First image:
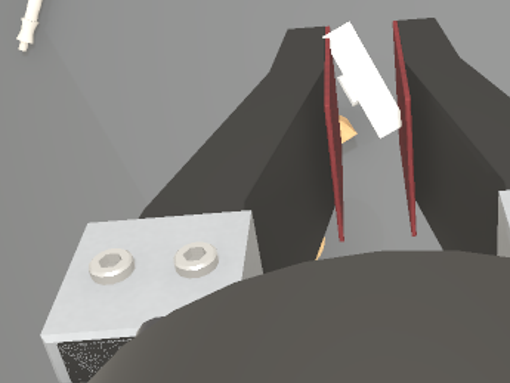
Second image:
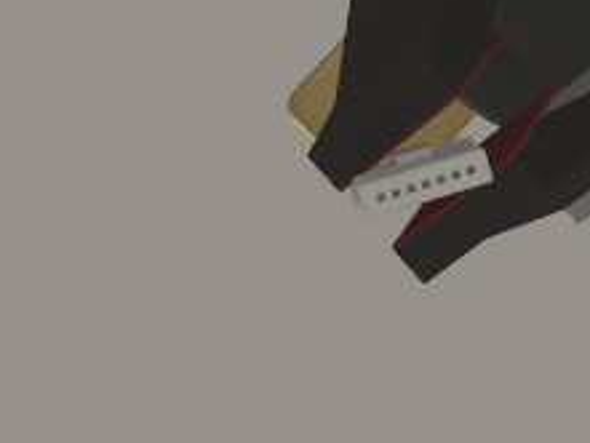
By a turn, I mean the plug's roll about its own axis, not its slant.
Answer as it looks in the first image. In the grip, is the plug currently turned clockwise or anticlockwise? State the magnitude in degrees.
Anticlockwise, 25.3 degrees

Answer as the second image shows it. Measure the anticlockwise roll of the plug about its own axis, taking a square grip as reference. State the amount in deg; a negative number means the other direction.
-25.3
